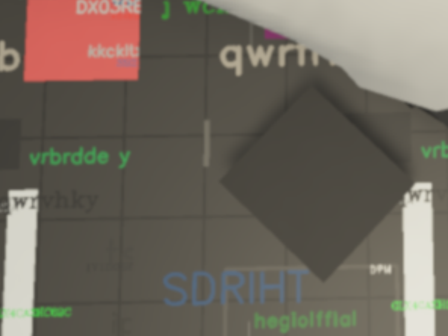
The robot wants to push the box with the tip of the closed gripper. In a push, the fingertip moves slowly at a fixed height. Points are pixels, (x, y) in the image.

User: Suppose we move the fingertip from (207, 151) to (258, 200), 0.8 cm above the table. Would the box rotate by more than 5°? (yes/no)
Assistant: yes
